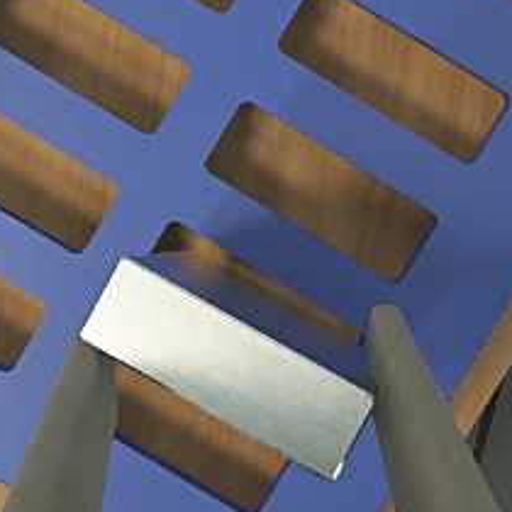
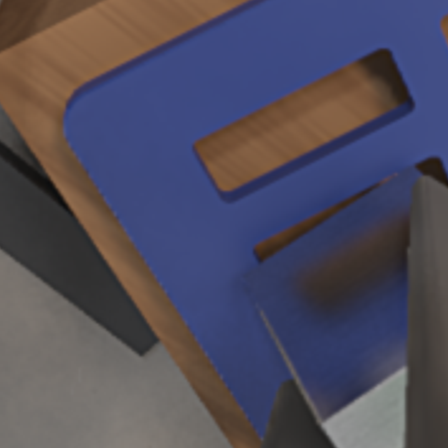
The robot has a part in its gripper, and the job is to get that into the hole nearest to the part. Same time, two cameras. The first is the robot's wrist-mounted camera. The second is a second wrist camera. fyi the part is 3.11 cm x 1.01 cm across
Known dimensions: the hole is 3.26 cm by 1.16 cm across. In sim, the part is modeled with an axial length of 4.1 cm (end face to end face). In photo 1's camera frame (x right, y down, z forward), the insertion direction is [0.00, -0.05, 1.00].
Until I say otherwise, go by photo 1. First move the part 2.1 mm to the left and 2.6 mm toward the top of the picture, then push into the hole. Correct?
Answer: Not yet. Tilt the part's tail end 7° to the right and 5° toward the bottom of the picture, pivoting on its leading end. Turn it 3° clockwise, as seen from its tail end. Then make that move, and guide it straight in.
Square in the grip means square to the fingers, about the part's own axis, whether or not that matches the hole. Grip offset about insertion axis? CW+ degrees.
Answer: +31°
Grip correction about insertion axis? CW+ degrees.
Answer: -31°
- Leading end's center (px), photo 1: (264, 334)
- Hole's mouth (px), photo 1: (249, 311)
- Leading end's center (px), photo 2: (341, 243)
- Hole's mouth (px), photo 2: (359, 229)
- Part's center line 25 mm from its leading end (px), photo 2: (399, 319)
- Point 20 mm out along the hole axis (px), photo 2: (386, 294)
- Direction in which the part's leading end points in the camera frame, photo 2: [-0.34, -0.33, 0.88]
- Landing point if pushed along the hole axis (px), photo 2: (338, 232)
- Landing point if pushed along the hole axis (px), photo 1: (264, 329)
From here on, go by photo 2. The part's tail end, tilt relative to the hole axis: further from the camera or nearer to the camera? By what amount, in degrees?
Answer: Nearer, 1°
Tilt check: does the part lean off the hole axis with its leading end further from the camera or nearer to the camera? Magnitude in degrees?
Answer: Further, 1°
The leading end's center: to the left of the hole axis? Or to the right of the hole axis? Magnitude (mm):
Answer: Left, 3.3 mm
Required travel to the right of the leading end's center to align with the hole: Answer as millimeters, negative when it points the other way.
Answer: 3.3
